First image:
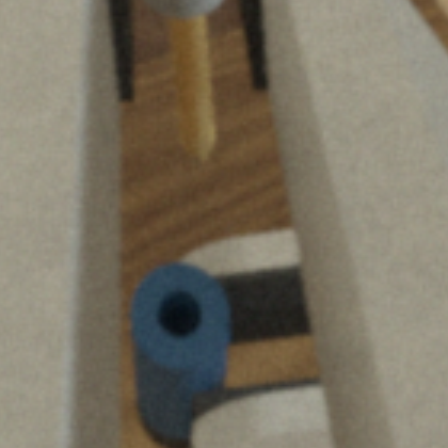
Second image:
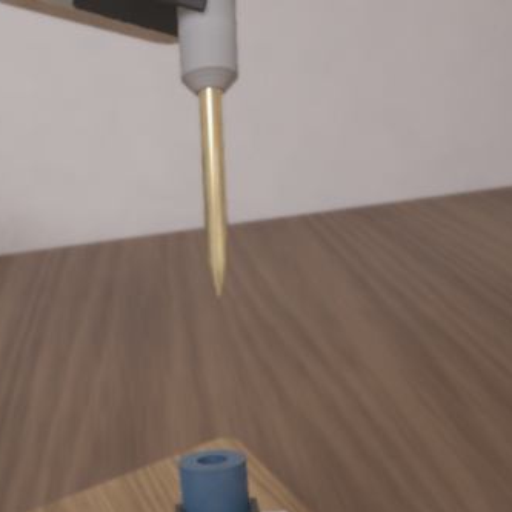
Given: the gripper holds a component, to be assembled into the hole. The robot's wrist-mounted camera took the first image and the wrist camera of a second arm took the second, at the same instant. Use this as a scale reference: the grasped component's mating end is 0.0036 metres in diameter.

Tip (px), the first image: (200, 165)
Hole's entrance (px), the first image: (179, 313)
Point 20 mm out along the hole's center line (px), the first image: (178, 235)
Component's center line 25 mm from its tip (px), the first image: (187, 26)
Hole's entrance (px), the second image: (212, 459)
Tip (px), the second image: (218, 296)
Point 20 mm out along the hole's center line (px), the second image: (202, 346)
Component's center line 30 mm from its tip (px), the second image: (210, 94)
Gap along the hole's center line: 28 mm
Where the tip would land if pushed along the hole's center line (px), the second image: (232, 462)
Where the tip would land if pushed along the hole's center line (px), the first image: (198, 281)
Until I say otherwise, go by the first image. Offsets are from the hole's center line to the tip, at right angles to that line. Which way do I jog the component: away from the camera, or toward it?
toward
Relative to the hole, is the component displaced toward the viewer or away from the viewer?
Away from the viewer
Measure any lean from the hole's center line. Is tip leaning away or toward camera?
toward
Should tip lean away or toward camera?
away
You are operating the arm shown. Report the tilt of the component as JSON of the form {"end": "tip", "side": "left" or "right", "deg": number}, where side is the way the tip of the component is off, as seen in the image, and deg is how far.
{"end": "tip", "side": "right", "deg": 3}
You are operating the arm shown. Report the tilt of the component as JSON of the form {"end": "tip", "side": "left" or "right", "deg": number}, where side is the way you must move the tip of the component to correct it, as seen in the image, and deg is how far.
{"end": "tip", "side": "left", "deg": 3}
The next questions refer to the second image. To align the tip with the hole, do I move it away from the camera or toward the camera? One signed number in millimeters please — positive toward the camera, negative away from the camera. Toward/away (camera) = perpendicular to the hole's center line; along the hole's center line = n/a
-3
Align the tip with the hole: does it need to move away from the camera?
Yes
